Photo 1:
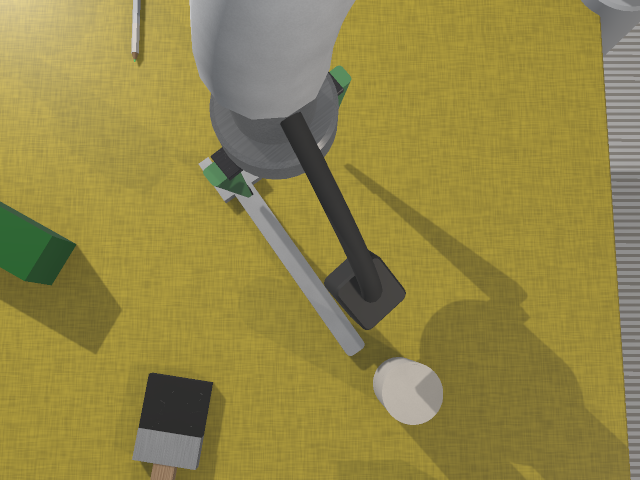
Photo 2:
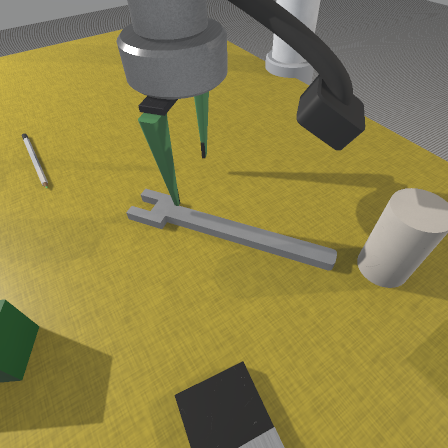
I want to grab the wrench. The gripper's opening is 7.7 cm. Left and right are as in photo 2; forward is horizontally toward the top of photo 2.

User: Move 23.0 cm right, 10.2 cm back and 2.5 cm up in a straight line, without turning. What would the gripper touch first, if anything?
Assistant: The plastic cylinder
